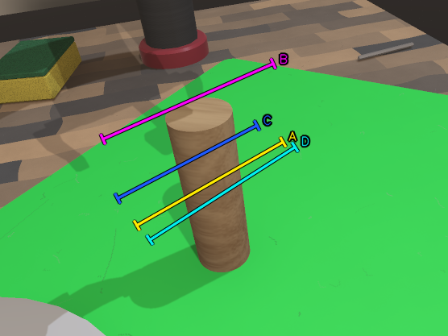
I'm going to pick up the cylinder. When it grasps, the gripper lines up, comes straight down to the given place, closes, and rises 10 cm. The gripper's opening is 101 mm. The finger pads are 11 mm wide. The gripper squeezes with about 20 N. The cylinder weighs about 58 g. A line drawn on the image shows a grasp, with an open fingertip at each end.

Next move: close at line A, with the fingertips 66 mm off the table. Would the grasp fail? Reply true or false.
false
